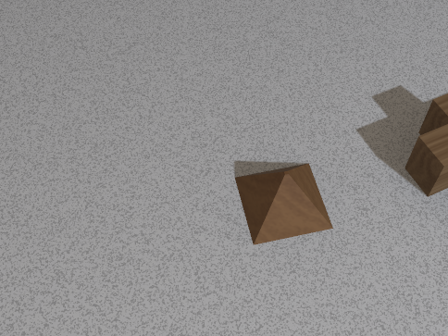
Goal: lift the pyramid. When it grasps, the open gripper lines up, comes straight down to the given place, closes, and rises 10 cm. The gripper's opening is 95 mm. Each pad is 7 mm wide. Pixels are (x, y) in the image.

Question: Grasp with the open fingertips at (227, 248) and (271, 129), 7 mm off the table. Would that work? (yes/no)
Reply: no
